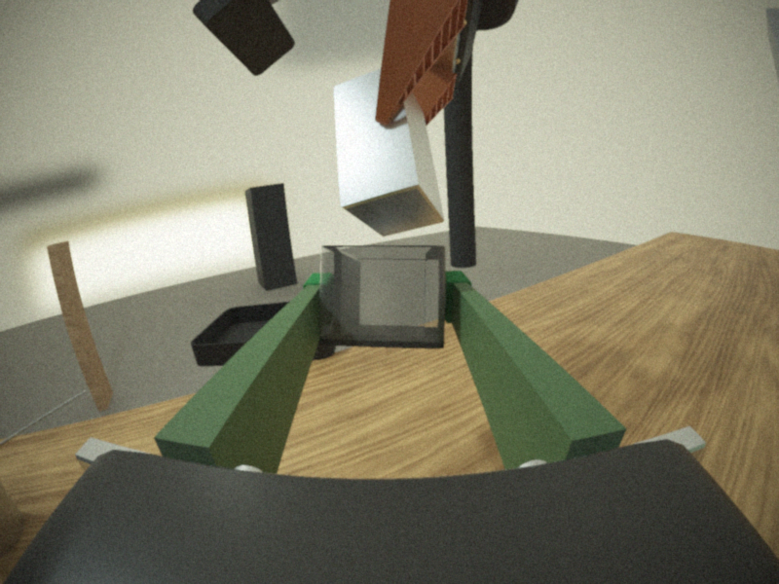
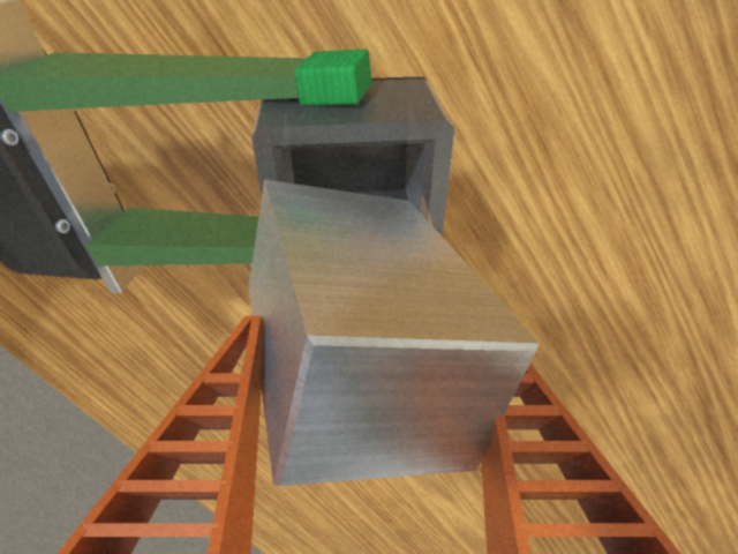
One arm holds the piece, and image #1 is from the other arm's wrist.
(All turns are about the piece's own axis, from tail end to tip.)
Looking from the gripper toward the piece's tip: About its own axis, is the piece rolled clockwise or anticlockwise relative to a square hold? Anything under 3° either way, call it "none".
clockwise
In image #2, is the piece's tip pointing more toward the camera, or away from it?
away
